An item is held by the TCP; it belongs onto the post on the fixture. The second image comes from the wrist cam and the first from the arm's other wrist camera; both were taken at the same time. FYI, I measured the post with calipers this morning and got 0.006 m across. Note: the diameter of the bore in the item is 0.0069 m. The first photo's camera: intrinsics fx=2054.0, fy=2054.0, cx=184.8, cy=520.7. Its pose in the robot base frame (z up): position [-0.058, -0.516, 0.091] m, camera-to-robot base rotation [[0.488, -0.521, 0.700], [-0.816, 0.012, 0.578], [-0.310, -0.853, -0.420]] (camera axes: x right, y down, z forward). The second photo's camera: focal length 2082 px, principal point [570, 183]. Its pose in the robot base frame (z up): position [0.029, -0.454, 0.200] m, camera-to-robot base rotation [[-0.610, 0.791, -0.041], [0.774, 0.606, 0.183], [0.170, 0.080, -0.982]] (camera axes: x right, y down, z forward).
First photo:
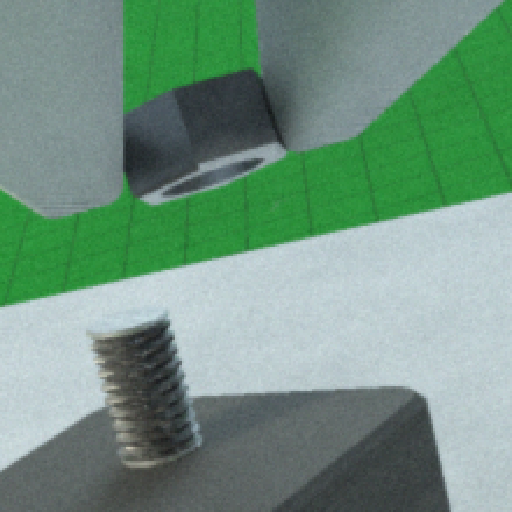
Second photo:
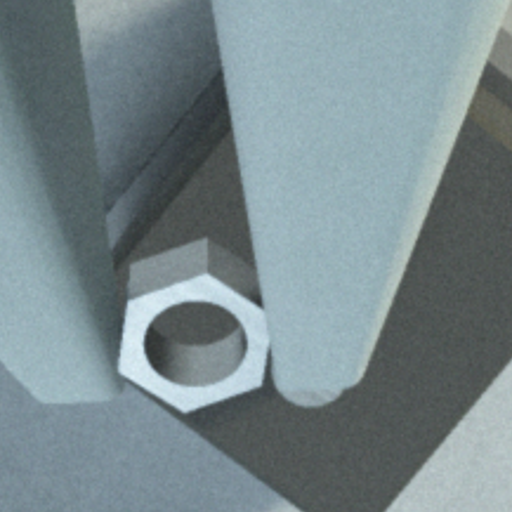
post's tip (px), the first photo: [126, 319]
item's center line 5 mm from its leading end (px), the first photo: [186, 102]
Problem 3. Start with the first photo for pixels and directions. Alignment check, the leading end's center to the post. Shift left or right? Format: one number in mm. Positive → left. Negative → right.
8
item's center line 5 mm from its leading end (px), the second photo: [195, 343]
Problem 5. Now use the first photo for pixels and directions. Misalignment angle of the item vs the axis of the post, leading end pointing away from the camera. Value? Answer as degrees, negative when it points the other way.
-17.9
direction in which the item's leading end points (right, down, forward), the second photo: [-0.15, -0.48, 0.87]
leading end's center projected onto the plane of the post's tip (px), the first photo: [246, 314]
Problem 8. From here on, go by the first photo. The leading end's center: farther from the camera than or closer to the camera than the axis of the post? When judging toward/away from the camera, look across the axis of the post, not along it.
closer
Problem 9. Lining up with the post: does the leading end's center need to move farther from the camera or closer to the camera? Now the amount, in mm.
7 mm farther
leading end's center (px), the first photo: [212, 177]
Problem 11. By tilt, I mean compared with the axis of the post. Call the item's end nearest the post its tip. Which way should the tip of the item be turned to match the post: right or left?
Left
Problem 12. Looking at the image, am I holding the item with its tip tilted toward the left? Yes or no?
No
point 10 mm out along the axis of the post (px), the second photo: [305, 409]
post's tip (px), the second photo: [310, 370]
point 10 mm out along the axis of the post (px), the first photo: [88, 176]
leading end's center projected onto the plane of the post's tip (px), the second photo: [207, 274]
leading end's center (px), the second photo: [196, 304]
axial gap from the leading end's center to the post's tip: 9 mm
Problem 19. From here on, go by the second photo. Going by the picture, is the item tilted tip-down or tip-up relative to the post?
tip-up
